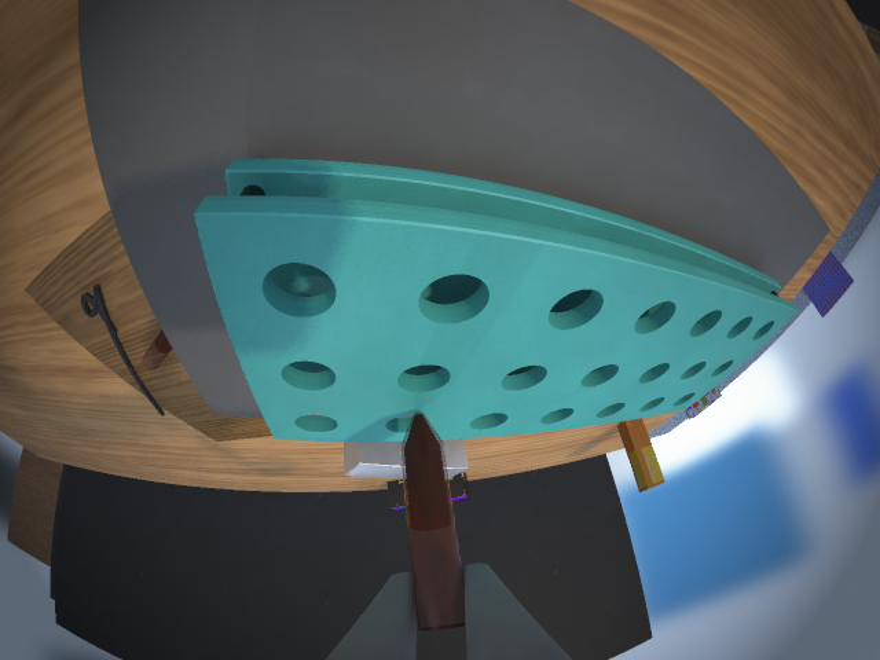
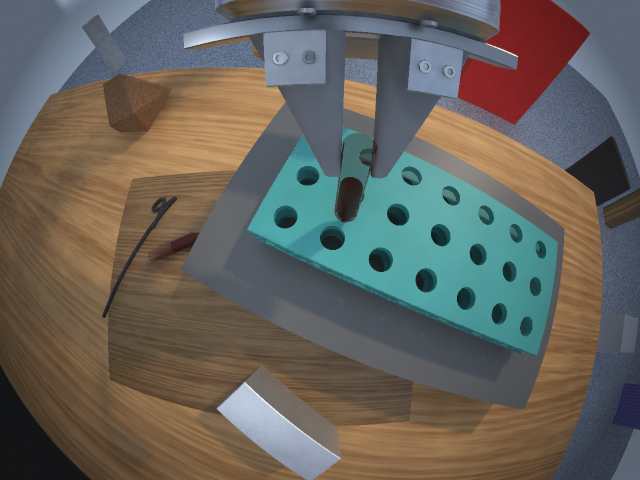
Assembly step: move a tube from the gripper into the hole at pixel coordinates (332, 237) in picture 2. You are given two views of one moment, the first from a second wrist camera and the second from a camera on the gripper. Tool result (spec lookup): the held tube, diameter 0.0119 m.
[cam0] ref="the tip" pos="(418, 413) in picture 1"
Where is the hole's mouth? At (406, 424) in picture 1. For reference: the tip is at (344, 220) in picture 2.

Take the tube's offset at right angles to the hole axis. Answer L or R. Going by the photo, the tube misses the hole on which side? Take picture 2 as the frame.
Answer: R
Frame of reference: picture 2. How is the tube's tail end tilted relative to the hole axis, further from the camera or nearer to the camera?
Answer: Further
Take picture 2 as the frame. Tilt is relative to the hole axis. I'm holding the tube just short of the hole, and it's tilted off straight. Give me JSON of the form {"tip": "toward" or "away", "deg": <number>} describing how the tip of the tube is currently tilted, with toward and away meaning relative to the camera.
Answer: {"tip": "toward", "deg": 6}
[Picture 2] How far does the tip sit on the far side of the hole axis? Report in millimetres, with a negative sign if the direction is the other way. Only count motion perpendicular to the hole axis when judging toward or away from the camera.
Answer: 10.7
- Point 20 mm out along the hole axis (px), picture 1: (412, 484)
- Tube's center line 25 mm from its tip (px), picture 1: (427, 494)
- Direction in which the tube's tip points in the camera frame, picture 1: [-0.12, -0.71, 0.70]
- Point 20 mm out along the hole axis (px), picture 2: (334, 226)
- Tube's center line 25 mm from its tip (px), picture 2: (349, 196)
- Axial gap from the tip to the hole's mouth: 1.3 mm
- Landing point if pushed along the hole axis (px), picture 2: (343, 221)
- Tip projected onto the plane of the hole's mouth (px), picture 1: (418, 409)
